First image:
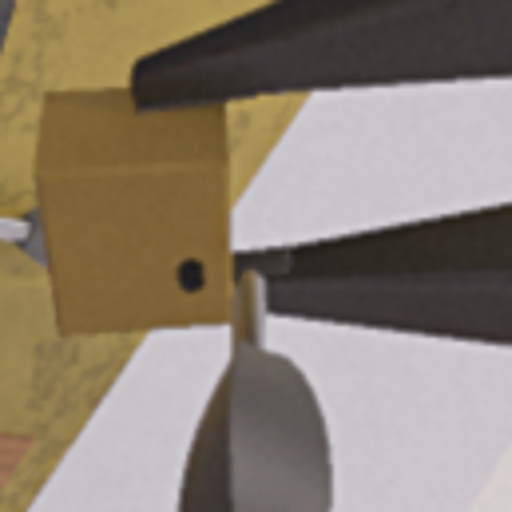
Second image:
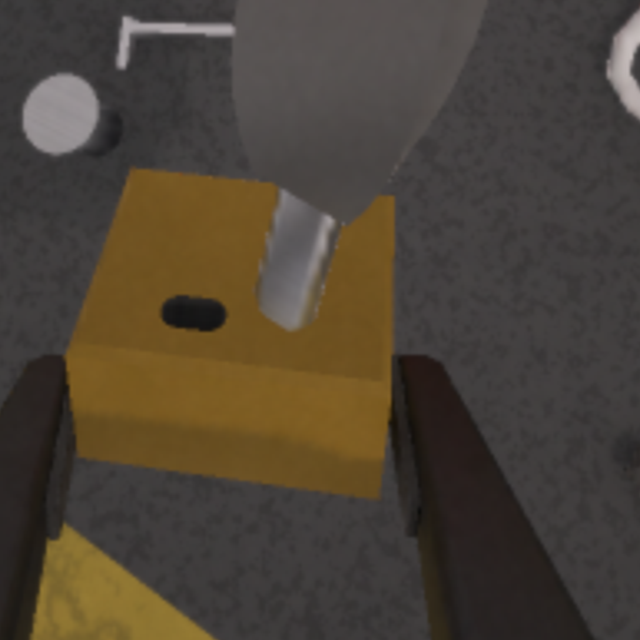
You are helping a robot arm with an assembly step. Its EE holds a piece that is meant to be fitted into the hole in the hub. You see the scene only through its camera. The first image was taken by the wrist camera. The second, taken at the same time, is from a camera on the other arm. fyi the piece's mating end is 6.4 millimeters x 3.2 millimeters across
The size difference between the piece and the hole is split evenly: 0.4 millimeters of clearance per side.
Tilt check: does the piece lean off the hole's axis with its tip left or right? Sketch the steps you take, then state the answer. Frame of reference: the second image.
Tip at (281, 314)
30 mm back along its center line: (348, 60)
If it were straight, that would be at (290, 61)
The difference has a component of 59.1 px right
At about 12.46 px/mm, that's 59.1 / 12.46 = 4.7 mm
Its rear end leans asin(4.7 / 30) = 9° that way, so its tip points left
=> Left

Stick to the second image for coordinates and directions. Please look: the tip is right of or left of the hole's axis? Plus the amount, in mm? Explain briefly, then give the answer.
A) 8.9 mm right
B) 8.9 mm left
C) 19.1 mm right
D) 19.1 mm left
Tip at (281, 314), hole at (193, 313)
Gap along the axis ≈ 11.6 mm
Pushed straight in, it lands at (279, 391)
Its miss has a component of 85.2 px right
Scale that way ≈ 9.61 px/mm
Offset = 85.2 / 9.61 = 8.9 mm
=> A

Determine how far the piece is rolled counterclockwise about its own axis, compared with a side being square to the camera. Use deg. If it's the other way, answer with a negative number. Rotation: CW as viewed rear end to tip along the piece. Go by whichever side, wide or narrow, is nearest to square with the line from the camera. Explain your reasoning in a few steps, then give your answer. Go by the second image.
Across its tip, its midline runs from (261, 301) to (302, 327)
Square to the camera, that would run from (258, 307) to (304, 321)
So it's rolled about 18° clockwise
=> -18

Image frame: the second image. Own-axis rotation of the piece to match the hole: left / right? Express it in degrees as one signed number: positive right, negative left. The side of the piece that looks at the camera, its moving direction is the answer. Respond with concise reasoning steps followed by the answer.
Across its tip, its midline runs from (261, 301) to (302, 327)
Matched to the hole, that would run from (258, 309) to (304, 319)
So it's rolled about 24° left
=> 24

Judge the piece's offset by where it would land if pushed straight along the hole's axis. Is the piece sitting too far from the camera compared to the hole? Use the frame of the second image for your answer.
No

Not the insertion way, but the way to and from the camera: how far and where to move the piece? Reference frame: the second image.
9.3 mm farther from the camera

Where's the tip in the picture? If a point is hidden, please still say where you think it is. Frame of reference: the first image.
(247, 283)

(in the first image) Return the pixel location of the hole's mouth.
(191, 276)

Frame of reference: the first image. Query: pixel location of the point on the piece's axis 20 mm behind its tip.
(249, 392)

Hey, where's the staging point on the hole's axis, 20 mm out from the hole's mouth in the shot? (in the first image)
(194, 389)

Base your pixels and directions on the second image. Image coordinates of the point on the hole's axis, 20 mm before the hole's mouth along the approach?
(189, 176)

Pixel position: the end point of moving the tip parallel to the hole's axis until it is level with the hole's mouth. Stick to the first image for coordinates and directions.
(242, 222)

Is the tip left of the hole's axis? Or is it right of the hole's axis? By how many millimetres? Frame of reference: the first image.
7.9 mm right

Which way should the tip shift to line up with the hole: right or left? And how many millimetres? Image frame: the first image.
7.9 mm left
